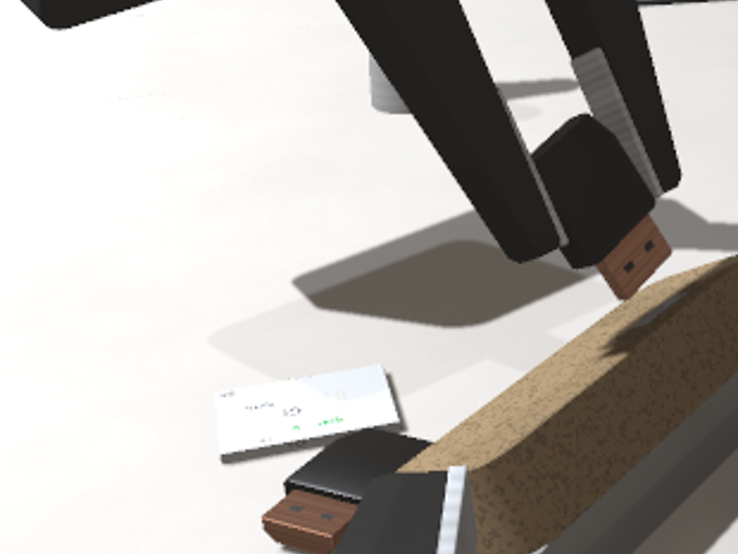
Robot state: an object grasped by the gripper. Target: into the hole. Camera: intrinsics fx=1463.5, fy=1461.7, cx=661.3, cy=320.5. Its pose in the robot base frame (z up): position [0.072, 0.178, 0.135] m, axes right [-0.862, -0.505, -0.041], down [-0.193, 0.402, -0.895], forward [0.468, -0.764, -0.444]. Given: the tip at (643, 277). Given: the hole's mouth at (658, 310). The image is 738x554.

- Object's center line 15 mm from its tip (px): (598, 208)
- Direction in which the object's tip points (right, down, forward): [0.51, 0.79, 0.34]
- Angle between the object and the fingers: 15 deg
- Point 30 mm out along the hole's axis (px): (585, 155)

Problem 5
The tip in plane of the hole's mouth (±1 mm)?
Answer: No
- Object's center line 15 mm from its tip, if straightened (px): (606, 200)
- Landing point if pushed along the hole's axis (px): (658, 310)

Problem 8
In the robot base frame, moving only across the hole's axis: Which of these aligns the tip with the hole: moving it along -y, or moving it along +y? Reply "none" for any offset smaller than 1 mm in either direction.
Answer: none

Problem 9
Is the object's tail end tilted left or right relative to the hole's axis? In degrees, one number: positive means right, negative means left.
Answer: -7

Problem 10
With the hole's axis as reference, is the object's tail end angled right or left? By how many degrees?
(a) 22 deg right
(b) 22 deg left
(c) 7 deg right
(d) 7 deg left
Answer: d

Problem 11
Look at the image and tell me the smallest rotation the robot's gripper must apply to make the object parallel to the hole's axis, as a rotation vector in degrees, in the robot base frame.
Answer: [11, 0, -5]

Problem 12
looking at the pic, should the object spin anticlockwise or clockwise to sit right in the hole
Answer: anticlockwise

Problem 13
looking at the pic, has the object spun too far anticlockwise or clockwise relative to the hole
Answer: clockwise

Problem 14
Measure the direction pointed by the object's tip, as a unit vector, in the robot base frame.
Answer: [-0.43, -0.20, -0.88]

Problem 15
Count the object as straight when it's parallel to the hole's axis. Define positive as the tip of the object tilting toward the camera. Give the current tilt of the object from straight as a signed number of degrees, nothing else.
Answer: -9

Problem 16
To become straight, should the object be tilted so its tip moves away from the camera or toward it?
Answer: It should be tilted so its tip moves toward the camera.

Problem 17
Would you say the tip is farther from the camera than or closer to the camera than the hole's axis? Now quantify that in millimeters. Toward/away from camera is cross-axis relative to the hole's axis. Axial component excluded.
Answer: Hard to tell from this view: probably between 5.0 mm closer and 5.0 mm farther. I'd look again from closer, or from another side.
